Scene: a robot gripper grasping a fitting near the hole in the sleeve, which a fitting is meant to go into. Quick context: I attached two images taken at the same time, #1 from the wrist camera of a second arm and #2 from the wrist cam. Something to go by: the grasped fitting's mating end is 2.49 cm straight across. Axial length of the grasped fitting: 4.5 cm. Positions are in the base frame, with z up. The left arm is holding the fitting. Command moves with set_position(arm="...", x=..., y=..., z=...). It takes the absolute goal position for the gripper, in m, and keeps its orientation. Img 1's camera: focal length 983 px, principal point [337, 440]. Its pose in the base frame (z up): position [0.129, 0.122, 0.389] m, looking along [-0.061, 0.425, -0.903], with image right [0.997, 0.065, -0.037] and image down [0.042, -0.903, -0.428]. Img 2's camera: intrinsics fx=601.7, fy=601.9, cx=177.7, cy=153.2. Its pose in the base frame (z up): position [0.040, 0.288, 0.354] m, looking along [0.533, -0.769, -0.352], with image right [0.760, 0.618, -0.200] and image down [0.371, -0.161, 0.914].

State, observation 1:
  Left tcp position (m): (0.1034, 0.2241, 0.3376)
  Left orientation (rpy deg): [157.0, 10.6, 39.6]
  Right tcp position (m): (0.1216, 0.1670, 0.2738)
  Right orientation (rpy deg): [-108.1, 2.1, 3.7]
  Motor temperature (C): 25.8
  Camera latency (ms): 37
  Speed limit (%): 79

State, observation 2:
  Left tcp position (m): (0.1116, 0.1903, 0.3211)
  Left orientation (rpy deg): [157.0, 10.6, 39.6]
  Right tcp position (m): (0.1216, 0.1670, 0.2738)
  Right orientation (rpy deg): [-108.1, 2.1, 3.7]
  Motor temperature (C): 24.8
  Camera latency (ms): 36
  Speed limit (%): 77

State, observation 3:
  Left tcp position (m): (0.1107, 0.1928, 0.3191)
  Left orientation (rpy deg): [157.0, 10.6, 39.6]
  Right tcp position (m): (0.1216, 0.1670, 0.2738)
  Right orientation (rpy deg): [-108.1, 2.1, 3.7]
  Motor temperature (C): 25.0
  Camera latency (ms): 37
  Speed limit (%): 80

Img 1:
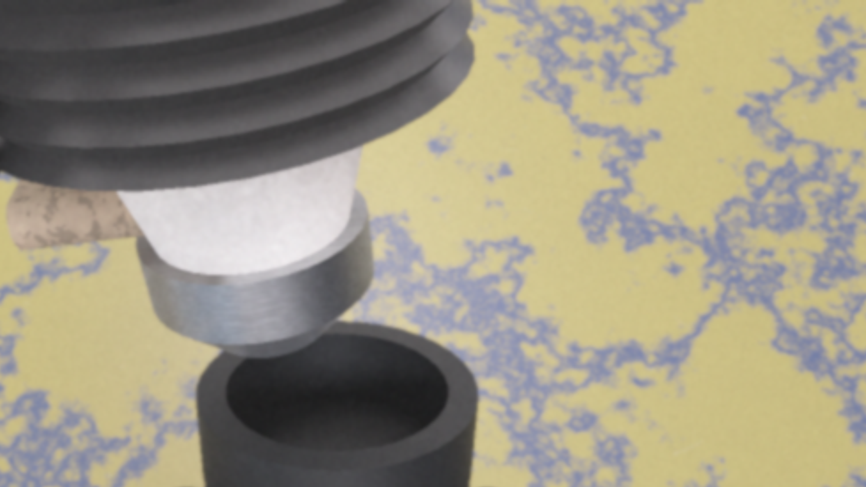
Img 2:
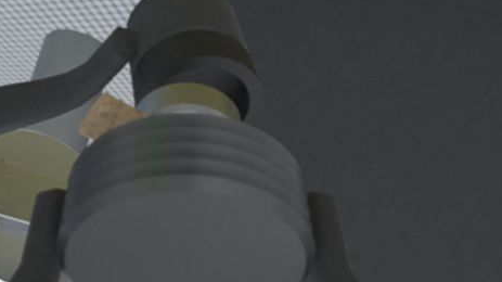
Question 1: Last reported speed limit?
80%
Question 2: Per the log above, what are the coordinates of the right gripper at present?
(0.1216, 0.1670, 0.2738)
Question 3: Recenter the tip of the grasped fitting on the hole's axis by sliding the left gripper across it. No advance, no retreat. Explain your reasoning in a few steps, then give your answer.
Now at (0.1107, 0.1928, 0.3191)
Move by (0.0077, -0.0019, 0.0011)
x: 0.1107 + 0.0077 = 0.1184
y: 0.1928 - 0.0019 = 0.1909
z: 0.3191 + 0.0011 = 0.3202
Final answer: set_position(arm="left", x=0.1184, y=0.1909, z=0.3202)
